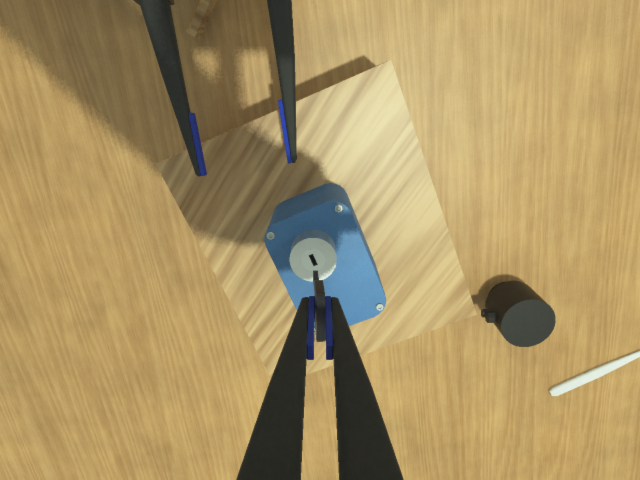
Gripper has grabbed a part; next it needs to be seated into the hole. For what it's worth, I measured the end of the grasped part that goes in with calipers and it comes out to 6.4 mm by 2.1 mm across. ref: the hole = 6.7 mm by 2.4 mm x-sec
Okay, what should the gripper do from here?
Tilt the part's tail end 3° to the left and 3° further from the camera, pivoting on its tip. Roll it 23° anticlockwise, as seen from its tail end. Move the part 1 mm to the left and 2 mm further from the camera. Then push it straight in.

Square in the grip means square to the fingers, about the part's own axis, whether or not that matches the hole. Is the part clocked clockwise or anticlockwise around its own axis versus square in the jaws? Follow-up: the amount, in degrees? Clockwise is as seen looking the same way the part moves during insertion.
0°

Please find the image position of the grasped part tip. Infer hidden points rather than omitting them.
(315,274)

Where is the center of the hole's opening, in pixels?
(313,260)

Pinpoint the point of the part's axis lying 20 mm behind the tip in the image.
(317,291)

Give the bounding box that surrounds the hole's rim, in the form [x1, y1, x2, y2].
[308, 253, 317, 266]

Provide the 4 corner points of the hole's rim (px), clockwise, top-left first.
(308,255), (312,253), (317,264), (313,266)

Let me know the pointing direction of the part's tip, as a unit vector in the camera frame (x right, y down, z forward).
[-0.06, -0.28, 0.96]

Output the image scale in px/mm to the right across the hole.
1.9

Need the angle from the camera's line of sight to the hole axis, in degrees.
22

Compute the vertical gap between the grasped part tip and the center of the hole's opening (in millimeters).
24

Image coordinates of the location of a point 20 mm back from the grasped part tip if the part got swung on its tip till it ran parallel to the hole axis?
(314,293)

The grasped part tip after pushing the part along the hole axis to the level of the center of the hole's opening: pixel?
(315,256)
